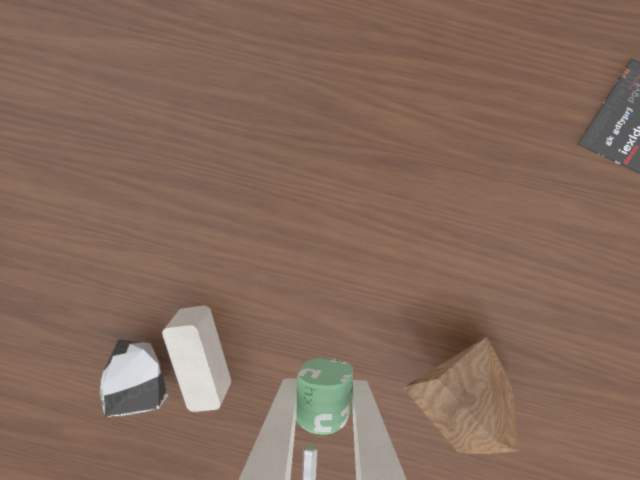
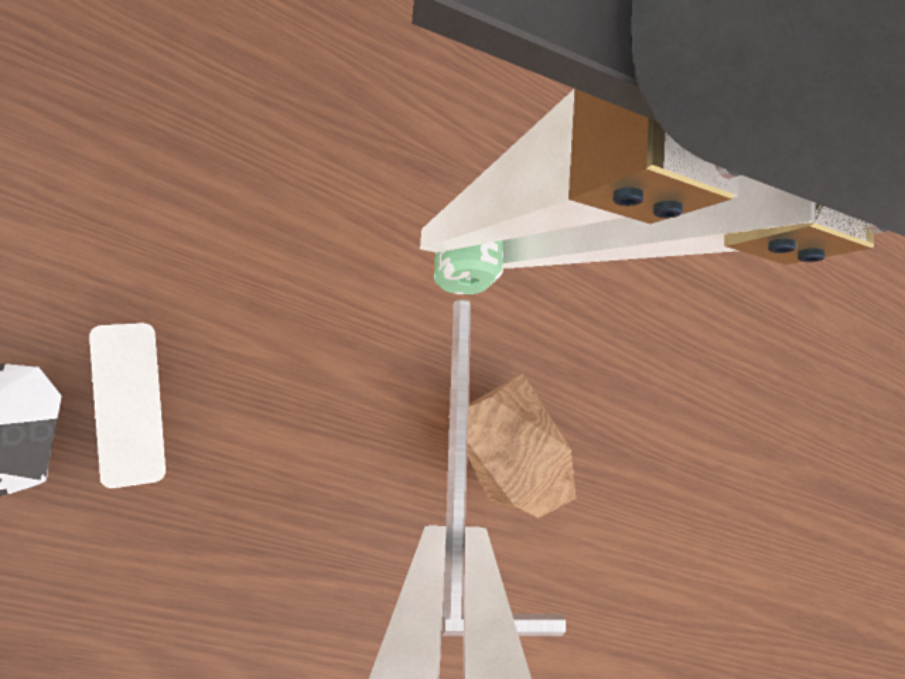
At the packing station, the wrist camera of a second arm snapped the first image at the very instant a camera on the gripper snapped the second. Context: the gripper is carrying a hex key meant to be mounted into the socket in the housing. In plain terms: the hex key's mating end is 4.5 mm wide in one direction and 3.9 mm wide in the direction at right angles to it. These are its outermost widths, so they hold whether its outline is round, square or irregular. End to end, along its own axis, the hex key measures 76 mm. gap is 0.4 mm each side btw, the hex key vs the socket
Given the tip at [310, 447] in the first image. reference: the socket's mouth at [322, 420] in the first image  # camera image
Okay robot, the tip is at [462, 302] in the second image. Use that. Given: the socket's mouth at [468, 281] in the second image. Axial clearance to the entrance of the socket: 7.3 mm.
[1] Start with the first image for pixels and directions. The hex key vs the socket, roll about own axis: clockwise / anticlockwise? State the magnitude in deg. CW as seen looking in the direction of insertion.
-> Can't tell exactly from this view: somewhere between 15 degrees clockwise and 16 degrees anticlockwise. I'd look again from closer, or from another side.
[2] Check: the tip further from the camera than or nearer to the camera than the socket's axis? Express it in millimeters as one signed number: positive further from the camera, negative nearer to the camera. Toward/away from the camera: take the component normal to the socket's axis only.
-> -3
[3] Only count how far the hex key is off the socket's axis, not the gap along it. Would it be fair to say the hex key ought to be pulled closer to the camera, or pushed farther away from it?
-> pushed
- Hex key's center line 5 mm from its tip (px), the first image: [309, 462]
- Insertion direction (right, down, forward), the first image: [0.05, -0.99, -0.14]
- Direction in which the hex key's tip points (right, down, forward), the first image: [0.05, -0.99, -0.14]
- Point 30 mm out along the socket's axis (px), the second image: [465, 397]
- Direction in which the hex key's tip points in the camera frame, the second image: [0.03, -0.96, 0.28]
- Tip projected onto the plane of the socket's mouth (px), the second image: [463, 274]
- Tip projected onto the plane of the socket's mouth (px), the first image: [311, 425]
